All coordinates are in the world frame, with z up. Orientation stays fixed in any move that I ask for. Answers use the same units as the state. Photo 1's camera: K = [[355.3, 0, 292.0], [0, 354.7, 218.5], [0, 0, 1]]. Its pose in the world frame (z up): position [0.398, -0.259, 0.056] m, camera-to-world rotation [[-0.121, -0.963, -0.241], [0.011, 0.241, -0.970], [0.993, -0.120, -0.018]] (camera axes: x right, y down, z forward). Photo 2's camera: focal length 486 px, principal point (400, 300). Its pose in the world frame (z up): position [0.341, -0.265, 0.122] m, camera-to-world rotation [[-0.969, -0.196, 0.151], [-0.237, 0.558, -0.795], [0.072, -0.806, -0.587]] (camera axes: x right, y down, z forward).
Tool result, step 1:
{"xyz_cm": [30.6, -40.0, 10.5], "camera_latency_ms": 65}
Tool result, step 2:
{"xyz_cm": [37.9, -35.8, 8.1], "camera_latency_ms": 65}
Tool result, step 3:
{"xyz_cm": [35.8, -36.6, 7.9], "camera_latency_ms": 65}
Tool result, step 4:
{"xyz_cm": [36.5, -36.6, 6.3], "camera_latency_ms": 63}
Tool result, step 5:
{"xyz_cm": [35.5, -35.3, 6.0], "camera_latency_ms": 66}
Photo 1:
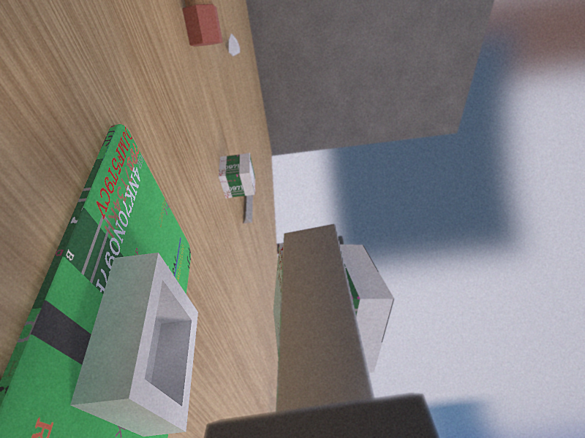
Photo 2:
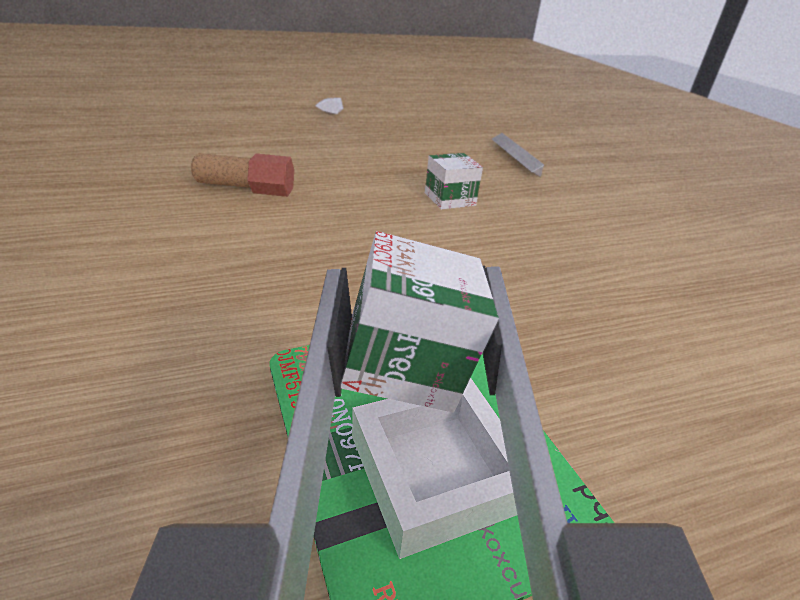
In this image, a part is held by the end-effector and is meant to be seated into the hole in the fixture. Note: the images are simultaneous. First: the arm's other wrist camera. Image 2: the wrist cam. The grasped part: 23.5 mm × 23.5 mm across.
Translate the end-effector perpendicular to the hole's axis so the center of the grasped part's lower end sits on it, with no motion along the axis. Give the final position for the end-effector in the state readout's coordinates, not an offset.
[34.2, -36.1, 6.0]
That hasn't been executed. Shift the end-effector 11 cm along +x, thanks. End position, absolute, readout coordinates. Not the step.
[46.5, -35.3, 6.0]
